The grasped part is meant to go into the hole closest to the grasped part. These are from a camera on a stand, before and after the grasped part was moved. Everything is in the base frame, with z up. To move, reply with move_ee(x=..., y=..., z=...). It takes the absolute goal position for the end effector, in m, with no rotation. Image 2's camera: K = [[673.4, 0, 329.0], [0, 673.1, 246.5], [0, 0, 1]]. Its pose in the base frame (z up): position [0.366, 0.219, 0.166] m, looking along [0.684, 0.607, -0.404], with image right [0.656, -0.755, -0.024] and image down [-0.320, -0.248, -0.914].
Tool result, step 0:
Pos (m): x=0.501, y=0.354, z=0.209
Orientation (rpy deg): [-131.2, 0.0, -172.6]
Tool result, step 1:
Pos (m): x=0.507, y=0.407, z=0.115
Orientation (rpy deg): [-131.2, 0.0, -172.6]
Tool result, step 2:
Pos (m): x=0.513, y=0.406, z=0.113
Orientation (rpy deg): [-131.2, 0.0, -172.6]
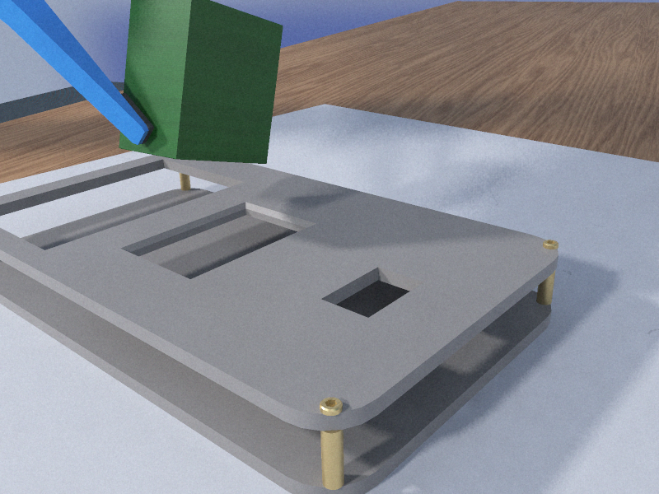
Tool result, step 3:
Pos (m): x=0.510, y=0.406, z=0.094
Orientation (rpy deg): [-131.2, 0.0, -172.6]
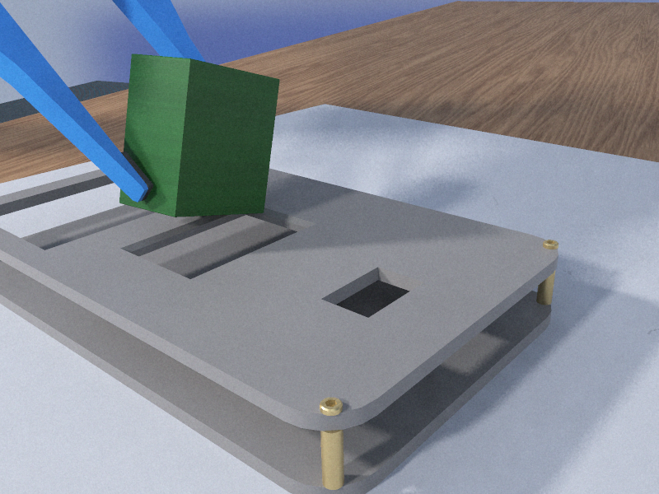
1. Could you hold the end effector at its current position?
move_ee(x=0.510, y=0.406, z=0.094)
